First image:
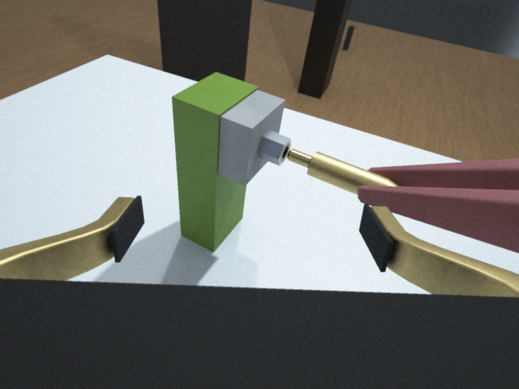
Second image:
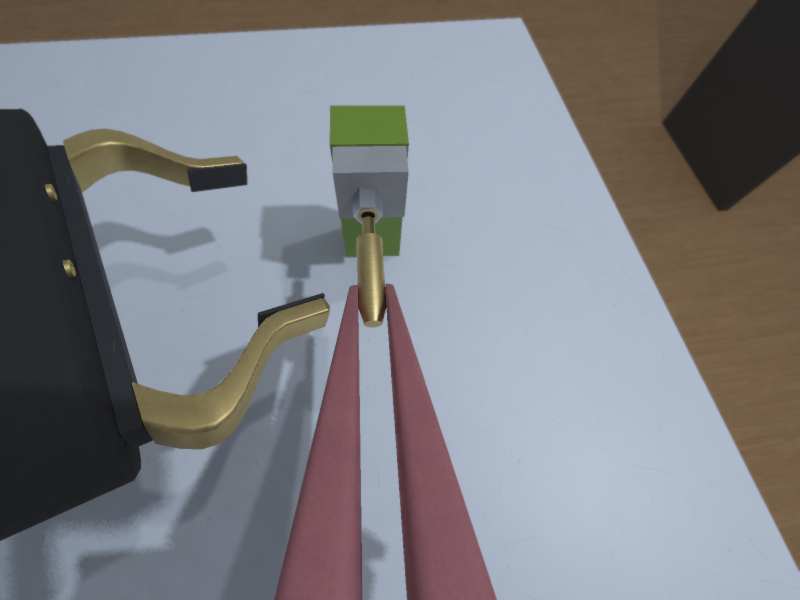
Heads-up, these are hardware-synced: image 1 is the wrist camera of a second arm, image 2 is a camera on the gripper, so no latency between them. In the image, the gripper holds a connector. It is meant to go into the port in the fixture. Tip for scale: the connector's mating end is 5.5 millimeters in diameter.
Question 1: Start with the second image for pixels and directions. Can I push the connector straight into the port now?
Yes. It's lined up and straight, so guide it straight in.
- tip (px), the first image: (289, 153)
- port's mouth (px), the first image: (285, 152)
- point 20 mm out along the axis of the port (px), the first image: (327, 169)
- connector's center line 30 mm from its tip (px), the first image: (354, 179)
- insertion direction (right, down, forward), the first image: [-0.87, -0.40, 0.29]
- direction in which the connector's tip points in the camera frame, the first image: [-0.87, -0.40, 0.28]
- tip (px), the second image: (368, 219)
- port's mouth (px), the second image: (368, 215)
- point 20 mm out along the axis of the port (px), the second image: (369, 255)
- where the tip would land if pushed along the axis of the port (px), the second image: (368, 215)
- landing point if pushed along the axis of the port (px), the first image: (285, 152)

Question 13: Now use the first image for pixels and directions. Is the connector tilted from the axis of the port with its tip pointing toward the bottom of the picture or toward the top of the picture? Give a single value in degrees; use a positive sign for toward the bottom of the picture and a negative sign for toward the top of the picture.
0
